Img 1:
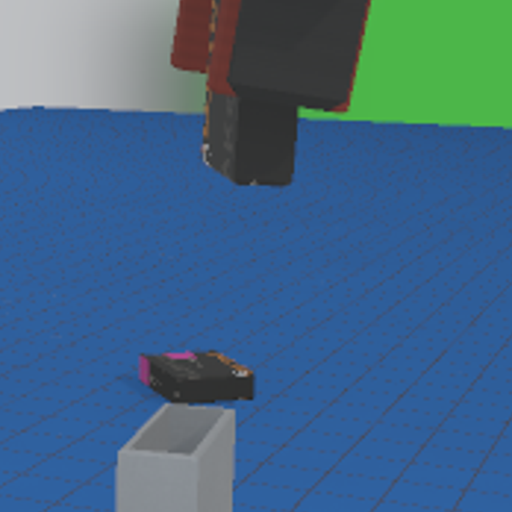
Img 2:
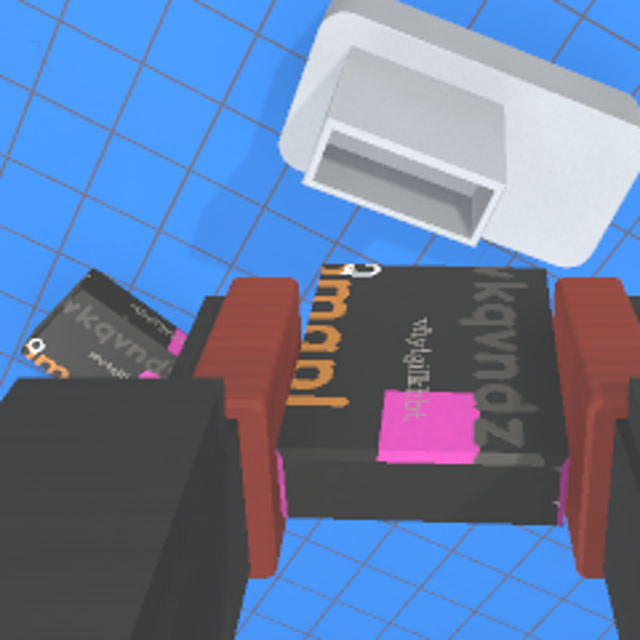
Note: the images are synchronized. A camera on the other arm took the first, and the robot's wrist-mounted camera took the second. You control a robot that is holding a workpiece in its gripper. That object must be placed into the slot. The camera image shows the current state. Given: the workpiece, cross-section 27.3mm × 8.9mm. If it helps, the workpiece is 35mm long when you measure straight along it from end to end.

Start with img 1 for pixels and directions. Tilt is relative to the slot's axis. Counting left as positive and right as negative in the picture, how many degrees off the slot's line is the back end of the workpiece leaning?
-2°
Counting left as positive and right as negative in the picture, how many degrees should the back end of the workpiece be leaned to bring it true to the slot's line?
2°
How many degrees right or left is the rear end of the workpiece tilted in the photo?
2° right.
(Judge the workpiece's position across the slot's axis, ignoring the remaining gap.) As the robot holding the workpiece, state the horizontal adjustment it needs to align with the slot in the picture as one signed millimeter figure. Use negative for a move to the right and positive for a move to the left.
+9.0 mm
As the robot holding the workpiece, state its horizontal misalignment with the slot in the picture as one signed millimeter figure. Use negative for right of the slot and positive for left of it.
-9.0 mm
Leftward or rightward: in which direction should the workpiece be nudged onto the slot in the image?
Leftward
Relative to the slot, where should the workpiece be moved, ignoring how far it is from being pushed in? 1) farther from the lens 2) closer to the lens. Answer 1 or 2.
1
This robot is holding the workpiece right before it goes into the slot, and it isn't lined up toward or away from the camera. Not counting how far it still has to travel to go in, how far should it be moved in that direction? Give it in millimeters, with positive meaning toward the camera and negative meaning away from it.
-5.6 mm
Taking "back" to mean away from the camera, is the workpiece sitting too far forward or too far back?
too far forward
